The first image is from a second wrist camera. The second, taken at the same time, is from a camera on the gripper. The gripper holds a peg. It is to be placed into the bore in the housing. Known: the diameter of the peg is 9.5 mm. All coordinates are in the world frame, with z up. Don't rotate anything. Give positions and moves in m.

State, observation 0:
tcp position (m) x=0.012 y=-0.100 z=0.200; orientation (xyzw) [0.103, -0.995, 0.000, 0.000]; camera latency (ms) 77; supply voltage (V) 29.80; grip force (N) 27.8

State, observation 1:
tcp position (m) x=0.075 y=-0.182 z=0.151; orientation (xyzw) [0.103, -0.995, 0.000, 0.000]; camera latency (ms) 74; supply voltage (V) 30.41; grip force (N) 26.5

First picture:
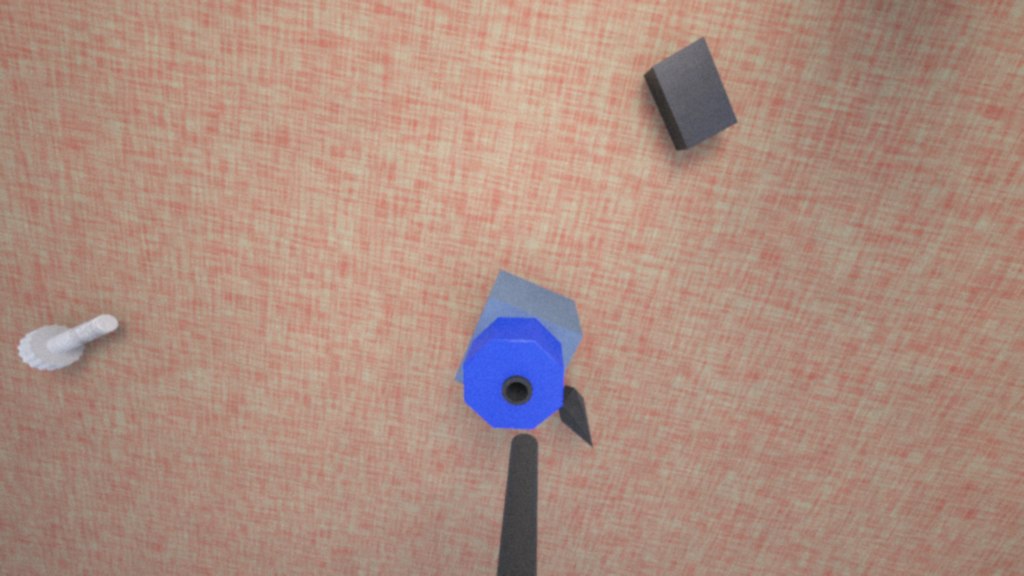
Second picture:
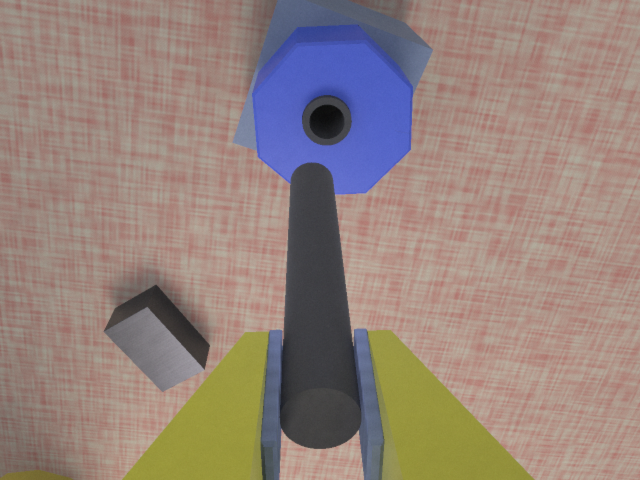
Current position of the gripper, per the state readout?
x=0.075 y=-0.182 z=0.151

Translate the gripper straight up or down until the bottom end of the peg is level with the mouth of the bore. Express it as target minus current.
x=0.000 y=0.000 z=-0.038

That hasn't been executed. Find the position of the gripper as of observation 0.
x=0.012 y=-0.100 z=0.200

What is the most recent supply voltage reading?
30.41 V
